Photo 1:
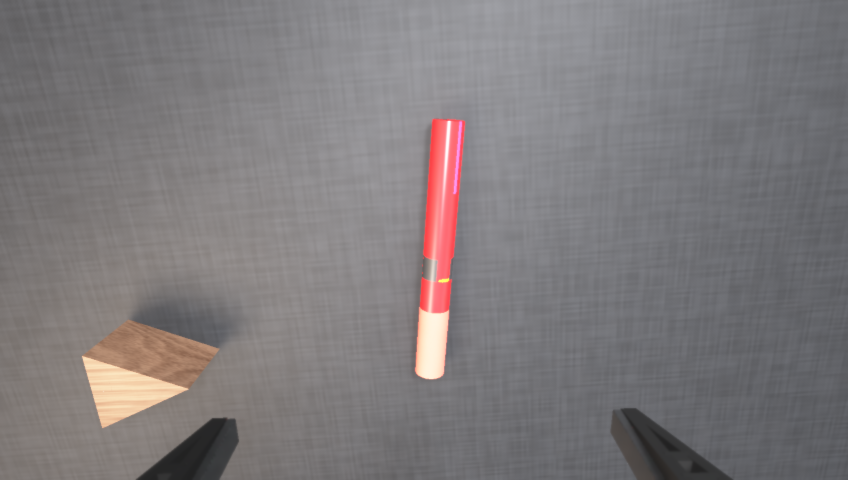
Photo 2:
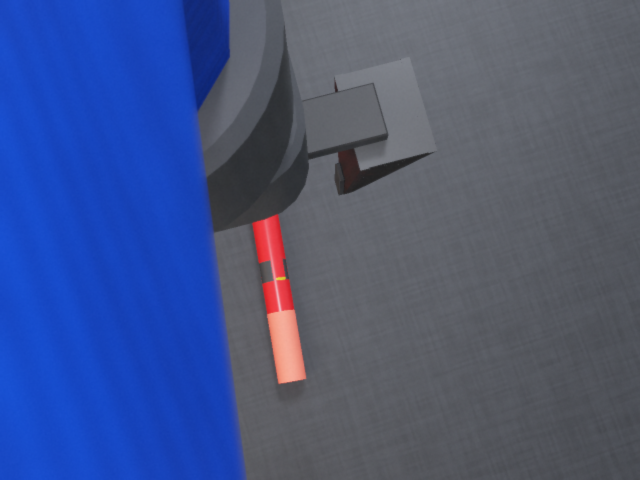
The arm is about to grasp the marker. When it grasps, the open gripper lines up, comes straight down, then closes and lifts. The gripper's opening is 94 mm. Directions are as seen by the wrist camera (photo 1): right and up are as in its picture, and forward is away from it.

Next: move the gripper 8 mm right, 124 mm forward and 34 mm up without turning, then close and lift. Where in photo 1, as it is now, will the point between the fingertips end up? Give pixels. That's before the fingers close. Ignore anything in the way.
[441, 265]

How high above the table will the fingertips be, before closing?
20 mm

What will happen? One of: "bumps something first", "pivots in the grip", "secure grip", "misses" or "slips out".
misses

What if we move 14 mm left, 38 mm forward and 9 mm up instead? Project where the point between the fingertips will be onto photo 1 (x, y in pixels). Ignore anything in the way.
[383, 354]

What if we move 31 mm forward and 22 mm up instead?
[424, 316]
